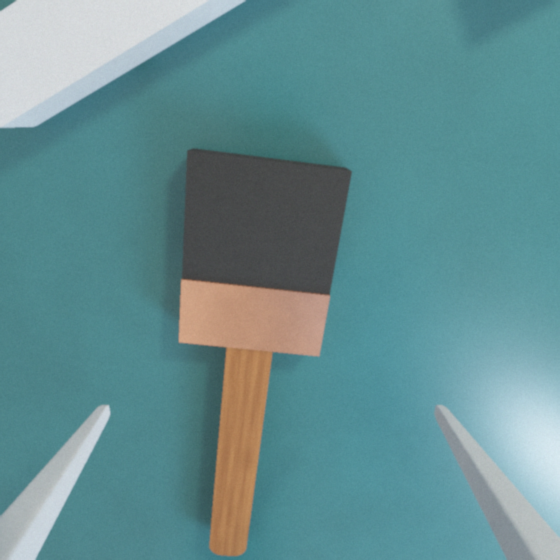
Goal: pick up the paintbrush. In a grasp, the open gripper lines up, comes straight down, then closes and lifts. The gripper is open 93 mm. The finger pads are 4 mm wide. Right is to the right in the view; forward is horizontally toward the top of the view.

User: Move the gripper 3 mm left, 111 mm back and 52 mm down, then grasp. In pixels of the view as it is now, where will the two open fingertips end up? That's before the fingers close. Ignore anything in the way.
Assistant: (175, 524) and (361, 523)

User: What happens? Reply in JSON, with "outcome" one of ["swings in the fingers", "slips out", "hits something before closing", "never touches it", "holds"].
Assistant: {"outcome": "holds"}

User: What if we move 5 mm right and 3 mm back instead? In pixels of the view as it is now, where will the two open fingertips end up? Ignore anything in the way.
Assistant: (127, 419) and (449, 419)

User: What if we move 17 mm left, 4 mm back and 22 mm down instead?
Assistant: (83, 377) and (359, 377)
